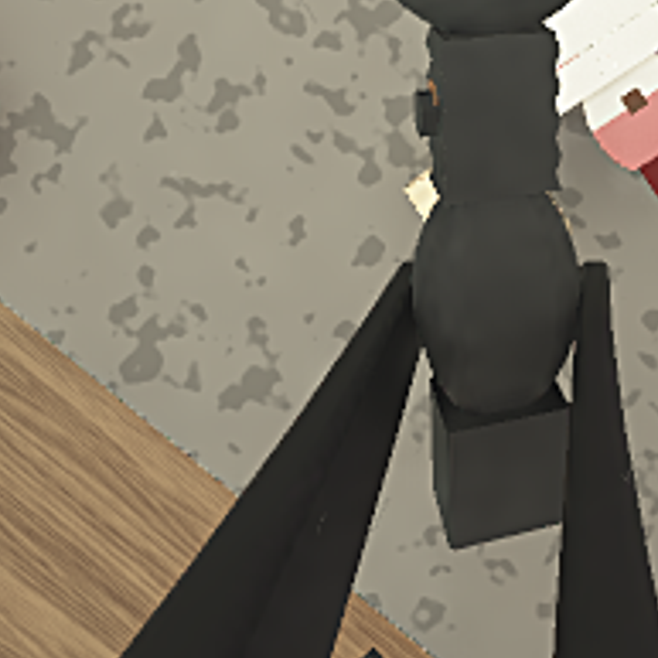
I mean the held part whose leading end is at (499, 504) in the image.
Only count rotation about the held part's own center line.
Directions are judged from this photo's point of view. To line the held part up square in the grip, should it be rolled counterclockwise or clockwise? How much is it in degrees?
20° clockwise
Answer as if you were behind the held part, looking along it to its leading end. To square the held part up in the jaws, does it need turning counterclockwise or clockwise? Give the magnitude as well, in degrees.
20° clockwise
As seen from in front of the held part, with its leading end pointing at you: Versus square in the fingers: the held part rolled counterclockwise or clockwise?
clockwise
